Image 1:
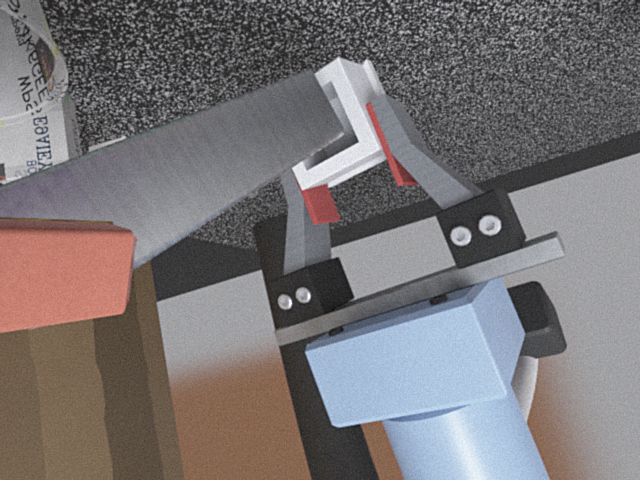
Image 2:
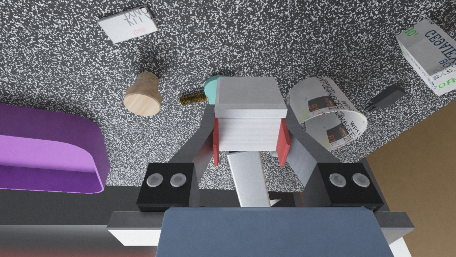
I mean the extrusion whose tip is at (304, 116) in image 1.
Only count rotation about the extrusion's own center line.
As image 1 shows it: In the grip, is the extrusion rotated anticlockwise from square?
Yes
